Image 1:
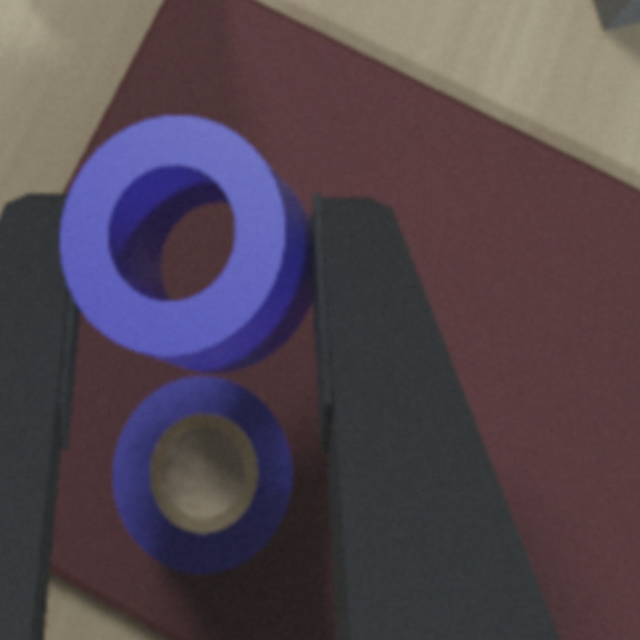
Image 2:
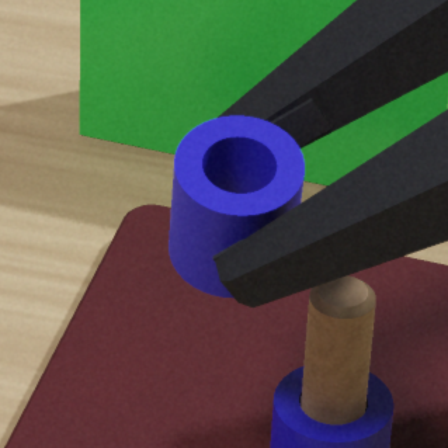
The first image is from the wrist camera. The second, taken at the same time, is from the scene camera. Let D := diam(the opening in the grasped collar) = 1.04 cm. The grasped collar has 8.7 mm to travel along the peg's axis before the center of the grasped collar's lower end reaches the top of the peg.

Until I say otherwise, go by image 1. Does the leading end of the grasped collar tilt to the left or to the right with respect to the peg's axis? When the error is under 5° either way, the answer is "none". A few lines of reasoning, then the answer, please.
Leading end at x=218, y=263
10 mm back along its center line: x=194, y=247
If it were straight, that would be at x=219, y=249
The difference has a component of 25.2 px to the left
At about 11.96 px/mm, that's 25.2 / 11.96 = 2.1 mm
Its tail end leans asin(2.1 / 10) = 12° that way, so its leading end points to the right
Answer: Right
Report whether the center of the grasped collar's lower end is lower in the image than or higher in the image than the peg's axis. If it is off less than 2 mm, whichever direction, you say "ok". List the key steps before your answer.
Leading end at x=218, y=263, peg at x=203, y=472
Gap along the axis ≈ 8.7 mm
Pushed straight on, it lands at x=217, y=274
Its miss has a component of 197.7 px toward the top of the picture
Scale that way ≈ 11.77 px/mm
Offset = 197.7 / 11.77 = 16.8 mm
Answer: Higher
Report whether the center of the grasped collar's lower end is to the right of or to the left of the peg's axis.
Right
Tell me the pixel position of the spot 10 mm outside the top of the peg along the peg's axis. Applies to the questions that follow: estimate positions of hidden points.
x=204, y=471
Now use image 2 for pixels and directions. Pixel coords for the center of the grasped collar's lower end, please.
x=231, y=249
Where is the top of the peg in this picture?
x=343, y=291
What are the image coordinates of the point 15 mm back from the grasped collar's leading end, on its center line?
x=237, y=182
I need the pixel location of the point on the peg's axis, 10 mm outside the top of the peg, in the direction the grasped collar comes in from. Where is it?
x=347, y=237
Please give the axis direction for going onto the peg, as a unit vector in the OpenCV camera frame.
[0.00, 0.75, 0.66]
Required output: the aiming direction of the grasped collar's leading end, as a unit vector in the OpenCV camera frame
[-0.01, 0.59, 0.81]
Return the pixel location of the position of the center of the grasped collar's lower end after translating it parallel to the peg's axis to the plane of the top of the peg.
x=228, y=296
